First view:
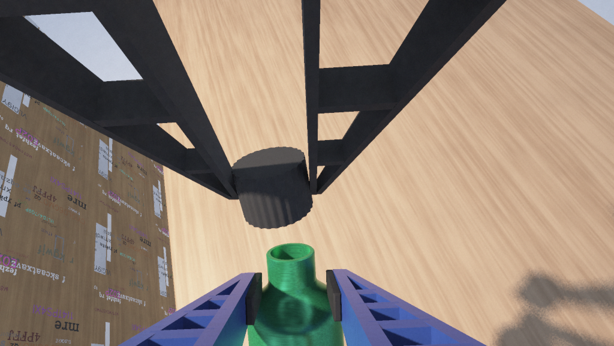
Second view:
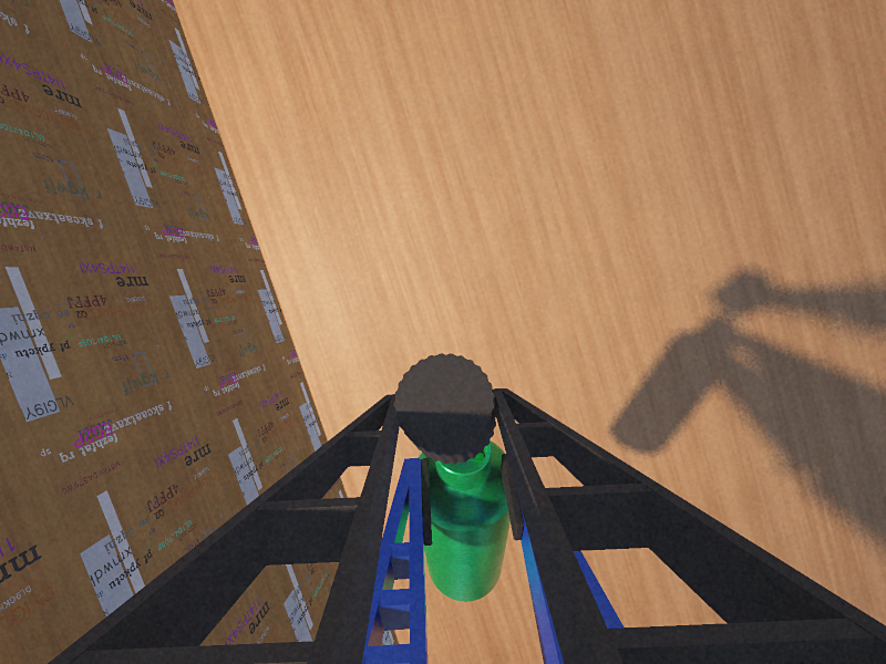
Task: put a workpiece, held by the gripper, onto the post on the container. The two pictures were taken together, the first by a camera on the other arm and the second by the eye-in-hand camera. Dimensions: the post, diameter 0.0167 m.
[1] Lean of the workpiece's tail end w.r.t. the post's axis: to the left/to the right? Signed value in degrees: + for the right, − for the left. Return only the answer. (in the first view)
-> -7
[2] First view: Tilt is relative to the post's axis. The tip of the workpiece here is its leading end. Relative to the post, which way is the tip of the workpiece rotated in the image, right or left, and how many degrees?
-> Right, 7 degrees
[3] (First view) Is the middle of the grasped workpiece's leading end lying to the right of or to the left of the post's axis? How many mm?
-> Left, 2.9 mm
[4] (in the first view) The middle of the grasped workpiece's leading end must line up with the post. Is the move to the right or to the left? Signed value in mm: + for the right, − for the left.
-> 2.9
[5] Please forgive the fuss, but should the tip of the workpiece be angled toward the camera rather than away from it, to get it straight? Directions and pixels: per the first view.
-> Yes
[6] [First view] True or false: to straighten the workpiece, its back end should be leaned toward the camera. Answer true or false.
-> false
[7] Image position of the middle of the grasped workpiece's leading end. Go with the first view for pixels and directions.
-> (278, 207)
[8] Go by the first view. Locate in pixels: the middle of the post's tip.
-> (290, 251)
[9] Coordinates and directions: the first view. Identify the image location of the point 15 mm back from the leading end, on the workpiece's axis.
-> (269, 168)
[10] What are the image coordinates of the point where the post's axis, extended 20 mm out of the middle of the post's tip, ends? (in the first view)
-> (286, 194)
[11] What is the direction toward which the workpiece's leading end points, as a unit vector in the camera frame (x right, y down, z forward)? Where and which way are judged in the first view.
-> [0.16, 0.89, 0.44]
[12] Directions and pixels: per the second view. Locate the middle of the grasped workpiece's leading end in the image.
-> (451, 419)
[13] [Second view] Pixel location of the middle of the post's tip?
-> (462, 447)
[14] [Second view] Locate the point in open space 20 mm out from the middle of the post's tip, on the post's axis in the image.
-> (462, 409)
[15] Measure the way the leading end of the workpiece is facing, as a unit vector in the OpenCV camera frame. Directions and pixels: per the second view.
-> [0.14, 0.42, 0.89]
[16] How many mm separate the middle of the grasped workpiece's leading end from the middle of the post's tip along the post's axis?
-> 15.6 mm
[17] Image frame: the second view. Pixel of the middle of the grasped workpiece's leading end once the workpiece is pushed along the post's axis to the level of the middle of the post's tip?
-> (453, 448)
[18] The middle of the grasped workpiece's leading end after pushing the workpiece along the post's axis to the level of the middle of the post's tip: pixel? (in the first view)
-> (281, 251)
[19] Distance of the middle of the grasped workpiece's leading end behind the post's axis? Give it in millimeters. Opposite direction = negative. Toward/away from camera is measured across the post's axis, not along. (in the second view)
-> -0.1
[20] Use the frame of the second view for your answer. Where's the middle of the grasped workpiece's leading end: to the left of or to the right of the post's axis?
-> Left
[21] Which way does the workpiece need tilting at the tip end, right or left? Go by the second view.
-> Left
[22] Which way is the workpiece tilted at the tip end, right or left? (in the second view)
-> Right
